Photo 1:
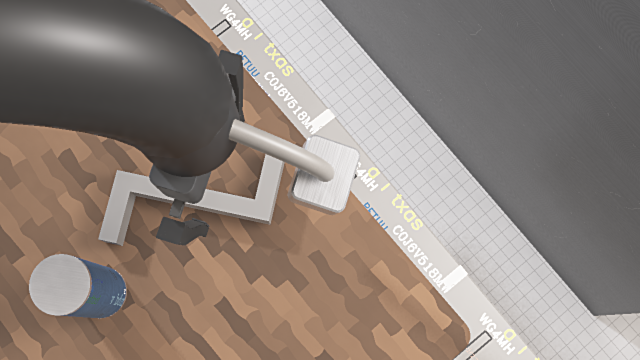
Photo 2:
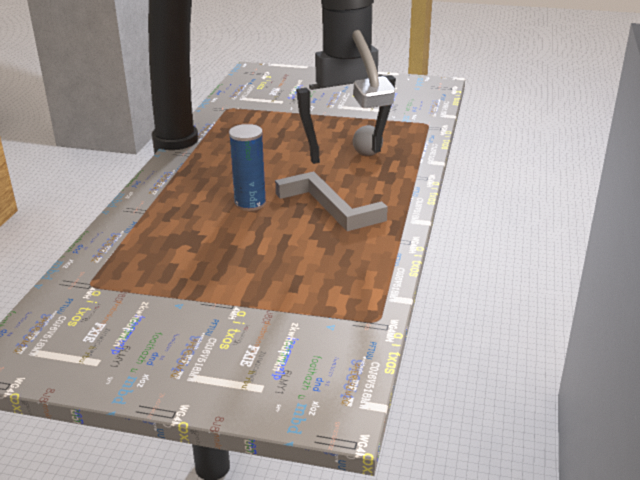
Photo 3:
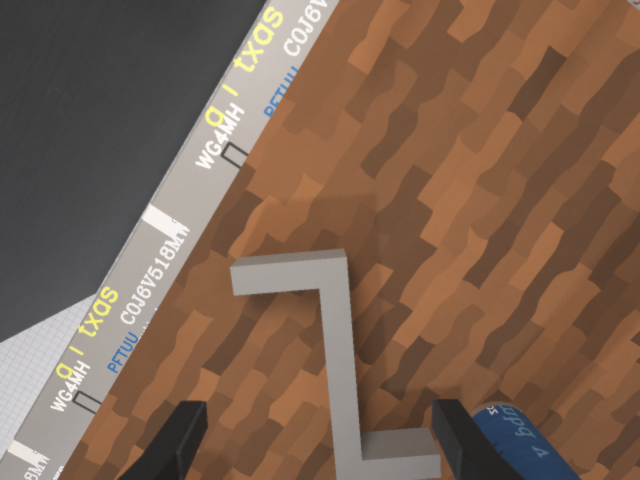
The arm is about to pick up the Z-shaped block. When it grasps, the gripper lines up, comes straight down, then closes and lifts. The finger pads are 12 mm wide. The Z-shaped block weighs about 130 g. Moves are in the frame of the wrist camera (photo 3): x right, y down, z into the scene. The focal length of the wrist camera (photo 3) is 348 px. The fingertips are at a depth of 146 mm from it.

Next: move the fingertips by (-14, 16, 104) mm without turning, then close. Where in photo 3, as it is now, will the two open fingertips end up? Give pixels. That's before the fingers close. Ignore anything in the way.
(234, 363) and (365, 362)

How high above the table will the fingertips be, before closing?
8 mm

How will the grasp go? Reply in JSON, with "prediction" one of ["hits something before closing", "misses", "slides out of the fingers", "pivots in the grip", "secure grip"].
{"prediction": "secure grip"}
